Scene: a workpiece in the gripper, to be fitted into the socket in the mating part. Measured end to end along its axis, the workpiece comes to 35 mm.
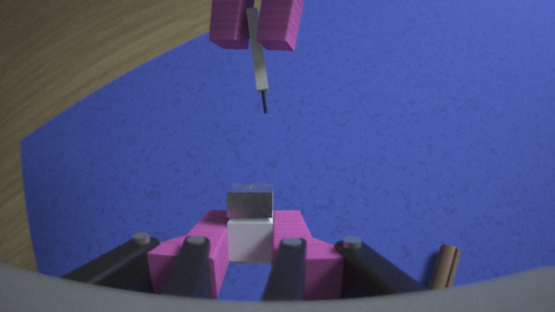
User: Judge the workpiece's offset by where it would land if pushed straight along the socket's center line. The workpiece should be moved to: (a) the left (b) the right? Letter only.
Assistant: a
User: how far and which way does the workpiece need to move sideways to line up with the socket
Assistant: 5 mm left
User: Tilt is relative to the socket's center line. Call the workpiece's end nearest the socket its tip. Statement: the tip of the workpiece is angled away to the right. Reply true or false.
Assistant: true
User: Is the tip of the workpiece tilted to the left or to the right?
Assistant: The tip is tilted to the right.
